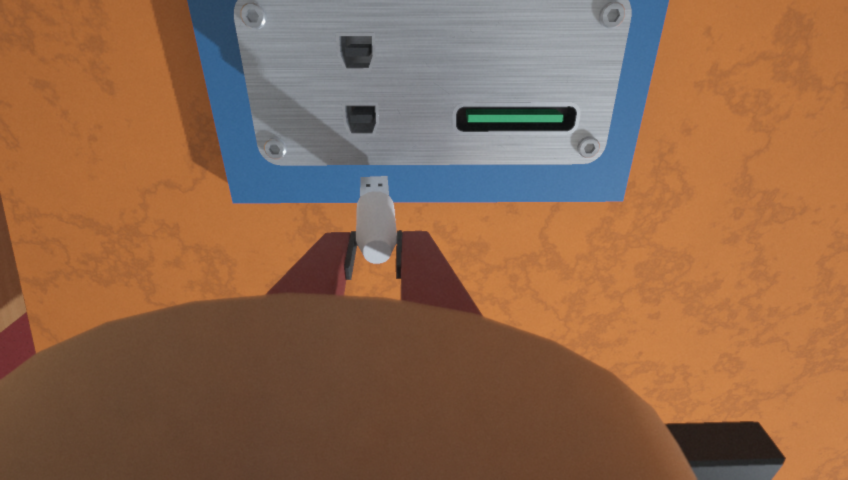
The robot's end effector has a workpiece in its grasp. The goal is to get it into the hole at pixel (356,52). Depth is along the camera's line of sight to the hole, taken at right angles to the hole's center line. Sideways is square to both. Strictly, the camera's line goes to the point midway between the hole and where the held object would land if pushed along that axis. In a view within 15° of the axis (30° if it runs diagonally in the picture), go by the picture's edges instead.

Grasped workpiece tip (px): (374, 187)
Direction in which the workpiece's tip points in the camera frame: [-0.11, -0.57, 0.81]
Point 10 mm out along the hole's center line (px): (351, 56)

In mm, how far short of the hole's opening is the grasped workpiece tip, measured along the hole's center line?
Unclear when looking along the axis: probably 0 to 14 mm. A side view would settle it.
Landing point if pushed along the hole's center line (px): (375, 182)

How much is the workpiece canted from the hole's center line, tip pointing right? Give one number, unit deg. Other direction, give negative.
-8

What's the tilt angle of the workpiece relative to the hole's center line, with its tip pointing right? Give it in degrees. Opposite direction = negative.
-8

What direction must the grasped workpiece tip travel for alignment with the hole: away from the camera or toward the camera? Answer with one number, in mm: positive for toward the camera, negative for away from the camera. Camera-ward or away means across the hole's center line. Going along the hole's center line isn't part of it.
+32.1

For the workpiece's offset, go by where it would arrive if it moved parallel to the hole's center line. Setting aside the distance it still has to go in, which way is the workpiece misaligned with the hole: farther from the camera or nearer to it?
Farther

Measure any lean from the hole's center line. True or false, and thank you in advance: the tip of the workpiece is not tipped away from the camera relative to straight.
True

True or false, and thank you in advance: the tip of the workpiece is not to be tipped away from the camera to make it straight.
False
